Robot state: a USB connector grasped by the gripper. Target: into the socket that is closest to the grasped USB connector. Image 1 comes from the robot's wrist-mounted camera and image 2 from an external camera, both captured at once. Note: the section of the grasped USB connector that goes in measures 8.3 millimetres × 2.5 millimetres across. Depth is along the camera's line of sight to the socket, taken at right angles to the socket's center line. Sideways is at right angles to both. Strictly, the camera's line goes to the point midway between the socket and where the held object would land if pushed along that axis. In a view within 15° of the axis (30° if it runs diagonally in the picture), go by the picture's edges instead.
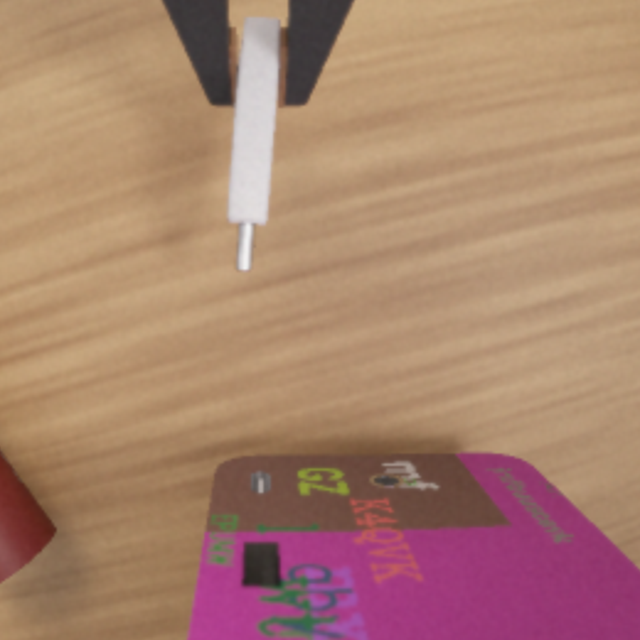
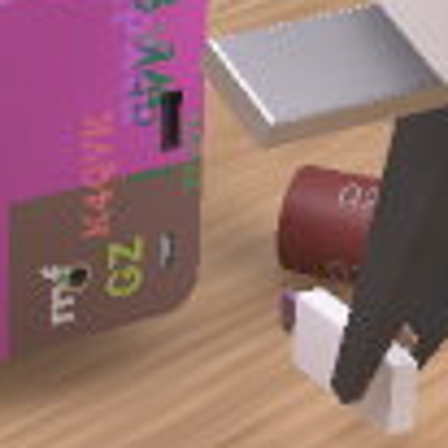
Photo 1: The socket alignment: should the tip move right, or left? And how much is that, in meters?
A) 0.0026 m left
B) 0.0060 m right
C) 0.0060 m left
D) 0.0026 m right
D
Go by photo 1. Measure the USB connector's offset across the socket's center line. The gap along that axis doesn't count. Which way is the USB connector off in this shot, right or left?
It's off to the left.
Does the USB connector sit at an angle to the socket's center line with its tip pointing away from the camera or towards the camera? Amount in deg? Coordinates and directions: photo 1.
Towards, 0.3 deg
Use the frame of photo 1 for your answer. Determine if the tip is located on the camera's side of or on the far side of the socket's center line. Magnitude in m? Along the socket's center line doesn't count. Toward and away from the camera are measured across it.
Camera's side, 0.0021 m
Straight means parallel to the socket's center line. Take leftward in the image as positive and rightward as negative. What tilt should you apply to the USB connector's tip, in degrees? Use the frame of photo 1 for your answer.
-4.3°
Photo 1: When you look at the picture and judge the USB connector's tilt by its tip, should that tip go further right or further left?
The tip should go further right.
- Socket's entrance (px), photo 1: (260, 482)
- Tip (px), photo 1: (243, 269)
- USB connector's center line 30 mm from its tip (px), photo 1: (259, 71)
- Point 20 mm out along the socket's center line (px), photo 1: (260, 361)
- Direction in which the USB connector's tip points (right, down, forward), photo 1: [-0.08, 0.97, 0.22]
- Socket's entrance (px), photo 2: (167, 253)
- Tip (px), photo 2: (285, 309)
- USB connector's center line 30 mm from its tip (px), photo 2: (380, 381)
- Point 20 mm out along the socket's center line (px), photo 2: (227, 293)
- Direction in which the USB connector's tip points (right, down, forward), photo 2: [-0.39, -0.35, 0.85]
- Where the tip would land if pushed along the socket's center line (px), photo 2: (178, 241)
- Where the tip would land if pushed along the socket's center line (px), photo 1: (244, 486)
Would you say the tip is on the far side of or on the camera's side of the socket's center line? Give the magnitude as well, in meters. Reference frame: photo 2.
Far side, 0.0006 m
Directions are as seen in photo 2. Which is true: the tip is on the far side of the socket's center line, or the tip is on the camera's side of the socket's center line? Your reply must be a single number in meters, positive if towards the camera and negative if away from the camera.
-0.0006
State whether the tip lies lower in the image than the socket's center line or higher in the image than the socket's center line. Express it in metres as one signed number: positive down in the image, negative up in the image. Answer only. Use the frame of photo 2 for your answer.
-0.0033
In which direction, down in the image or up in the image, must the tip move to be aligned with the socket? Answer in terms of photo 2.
Down
